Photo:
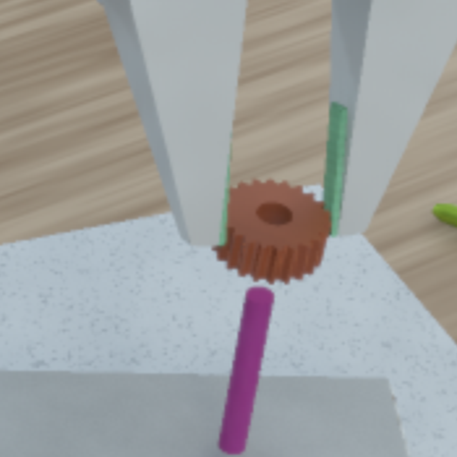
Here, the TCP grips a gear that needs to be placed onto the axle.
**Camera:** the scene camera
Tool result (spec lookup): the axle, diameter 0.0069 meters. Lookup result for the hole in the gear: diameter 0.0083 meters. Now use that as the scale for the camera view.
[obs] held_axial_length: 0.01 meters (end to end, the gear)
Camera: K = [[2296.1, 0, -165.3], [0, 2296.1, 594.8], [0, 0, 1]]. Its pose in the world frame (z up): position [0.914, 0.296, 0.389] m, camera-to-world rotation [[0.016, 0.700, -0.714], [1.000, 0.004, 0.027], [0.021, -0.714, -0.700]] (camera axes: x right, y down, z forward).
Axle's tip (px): [260, 294]
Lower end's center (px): [266, 248]
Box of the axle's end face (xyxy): [245, 285, 274, 303]
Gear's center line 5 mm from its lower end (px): [270, 230]
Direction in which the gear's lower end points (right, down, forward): [-0.05, 0.67, 0.74]
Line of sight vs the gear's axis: 52°
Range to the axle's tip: 54.8 cm
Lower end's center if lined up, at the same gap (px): [268, 250]
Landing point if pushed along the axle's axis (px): [258, 292]
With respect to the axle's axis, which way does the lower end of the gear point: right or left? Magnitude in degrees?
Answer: 2° left
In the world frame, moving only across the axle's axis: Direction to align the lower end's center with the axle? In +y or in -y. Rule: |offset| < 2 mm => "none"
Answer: none
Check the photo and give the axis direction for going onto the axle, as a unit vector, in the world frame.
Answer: [0.00, 0.00, -1.00]
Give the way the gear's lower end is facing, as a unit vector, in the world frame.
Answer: [-0.06, -0.02, -1.00]
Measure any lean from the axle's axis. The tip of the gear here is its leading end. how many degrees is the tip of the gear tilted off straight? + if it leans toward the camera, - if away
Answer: -3°
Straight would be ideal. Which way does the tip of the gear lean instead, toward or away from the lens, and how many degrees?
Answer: Away from the lens, 3°
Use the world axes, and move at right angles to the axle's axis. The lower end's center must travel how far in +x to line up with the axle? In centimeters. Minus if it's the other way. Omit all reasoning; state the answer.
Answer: 0.11
